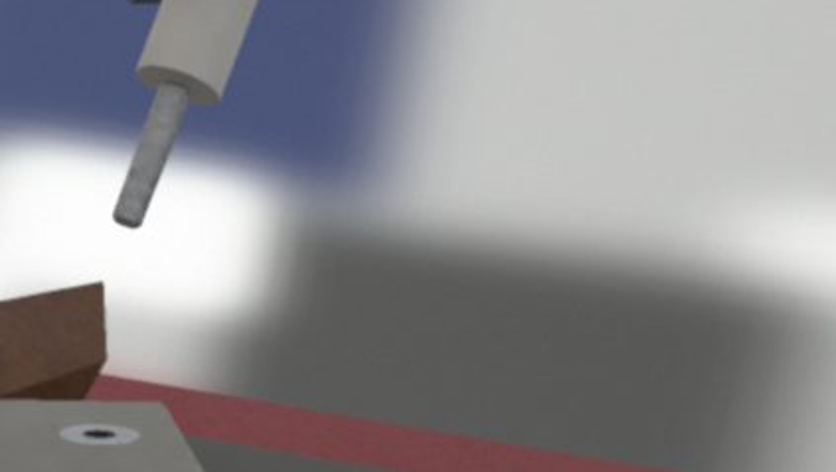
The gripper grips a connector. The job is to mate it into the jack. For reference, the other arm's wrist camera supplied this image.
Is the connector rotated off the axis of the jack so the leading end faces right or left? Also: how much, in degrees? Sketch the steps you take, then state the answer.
Leading end at (124, 225)
20 mm back along its center line: (183, 70)
If it were straight, that would be at (128, 55)
The difference has a component of 56.3 px right
At about 8.45 px/mm, that's 56.3 / 8.45 = 6.7 mm
Its back end leans asin(6.7 / 20) = 20° that way, so its leading end points left
Answer: Left, 20°

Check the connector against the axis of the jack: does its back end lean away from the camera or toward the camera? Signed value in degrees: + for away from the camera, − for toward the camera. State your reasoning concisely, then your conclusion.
If it were straight, the connector would be seen about 91° from end-on
It's seen about 98° from end-on
Its back end leans 98 - 91 = 7° away from the camera, so its leading end points toward the camera
Answer: +7

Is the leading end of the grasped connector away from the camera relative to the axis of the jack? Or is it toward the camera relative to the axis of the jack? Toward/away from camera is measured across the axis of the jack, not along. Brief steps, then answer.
Leading end at (124, 225), jack at (99, 434)
Gap along the axis ≈ 26.2 mm
Pushed straight in, it lands at (119, 438)
Its miss has a component of 3.4 px toward the camera
Scale that way ≈ 1.99 px/mm
Offset = 3.4 / 1.99 = 1.7 mm
Answer: Toward
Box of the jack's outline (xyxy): [82, 430, 116, 438]
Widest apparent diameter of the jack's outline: 34 px
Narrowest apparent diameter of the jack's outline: 8 px
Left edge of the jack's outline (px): (82, 433)
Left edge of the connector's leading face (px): (113, 221)
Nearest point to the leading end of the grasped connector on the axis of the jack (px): (103, 225)
